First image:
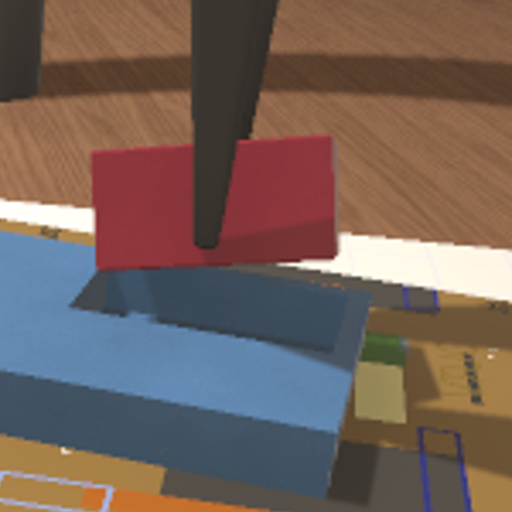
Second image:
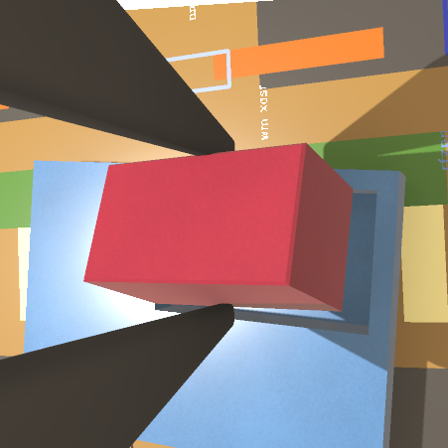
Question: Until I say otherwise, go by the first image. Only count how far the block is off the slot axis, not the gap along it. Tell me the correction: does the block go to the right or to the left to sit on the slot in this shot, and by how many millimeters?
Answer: To the left, 0.9 millimeters
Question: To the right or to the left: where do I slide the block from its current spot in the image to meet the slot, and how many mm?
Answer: To the left, 0.9 mm
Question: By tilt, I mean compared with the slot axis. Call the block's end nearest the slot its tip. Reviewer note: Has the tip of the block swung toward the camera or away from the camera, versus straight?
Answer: The tip has swung 18° toward the camera.
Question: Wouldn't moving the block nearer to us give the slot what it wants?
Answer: Yes
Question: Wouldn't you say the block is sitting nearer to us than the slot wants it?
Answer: No
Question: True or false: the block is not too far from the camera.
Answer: False
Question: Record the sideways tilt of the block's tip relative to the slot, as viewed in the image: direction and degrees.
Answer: Right, 9°
